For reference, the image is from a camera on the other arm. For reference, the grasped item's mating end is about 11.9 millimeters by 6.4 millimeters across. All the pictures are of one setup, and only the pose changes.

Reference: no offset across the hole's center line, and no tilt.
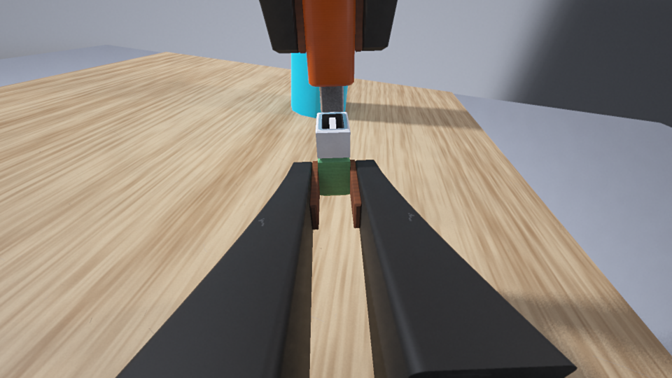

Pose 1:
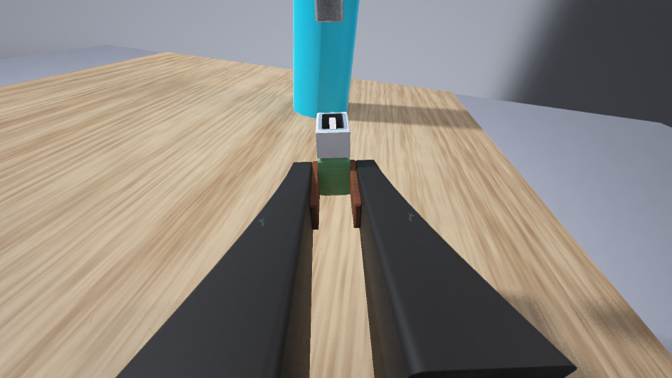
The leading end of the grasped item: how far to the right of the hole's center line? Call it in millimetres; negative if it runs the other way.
0.0
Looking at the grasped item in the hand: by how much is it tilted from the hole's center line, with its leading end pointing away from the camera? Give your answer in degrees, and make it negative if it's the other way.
0
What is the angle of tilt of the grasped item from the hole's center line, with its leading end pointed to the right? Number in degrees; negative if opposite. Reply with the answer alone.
0
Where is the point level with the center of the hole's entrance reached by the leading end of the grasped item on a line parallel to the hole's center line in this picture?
[332, 120]

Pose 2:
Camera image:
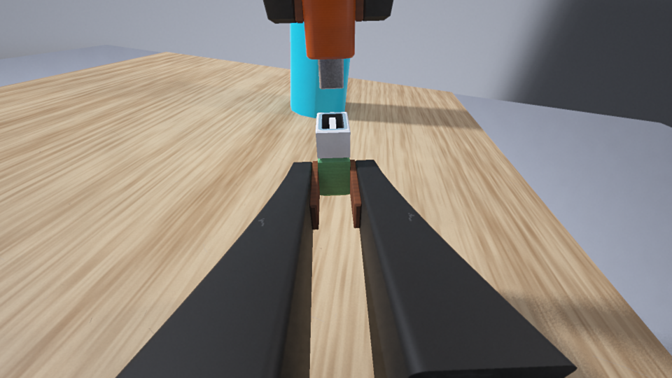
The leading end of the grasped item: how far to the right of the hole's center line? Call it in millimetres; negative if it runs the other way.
0.0
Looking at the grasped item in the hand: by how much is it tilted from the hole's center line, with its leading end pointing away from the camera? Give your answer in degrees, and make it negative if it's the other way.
0
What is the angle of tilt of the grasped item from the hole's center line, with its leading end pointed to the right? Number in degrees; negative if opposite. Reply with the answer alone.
0
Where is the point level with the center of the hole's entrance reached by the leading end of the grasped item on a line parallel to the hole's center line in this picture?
[332, 120]

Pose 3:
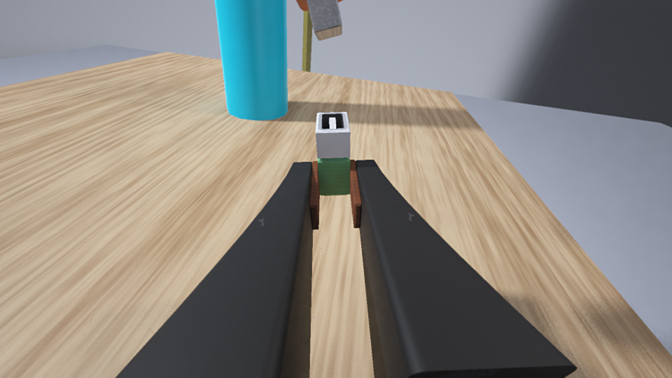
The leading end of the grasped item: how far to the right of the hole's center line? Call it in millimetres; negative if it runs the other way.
-0.1
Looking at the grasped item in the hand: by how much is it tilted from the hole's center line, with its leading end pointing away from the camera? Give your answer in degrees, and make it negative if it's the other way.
-15
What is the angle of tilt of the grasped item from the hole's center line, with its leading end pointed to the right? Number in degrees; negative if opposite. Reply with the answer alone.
+12
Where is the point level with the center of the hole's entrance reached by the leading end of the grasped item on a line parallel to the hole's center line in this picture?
[332, 127]
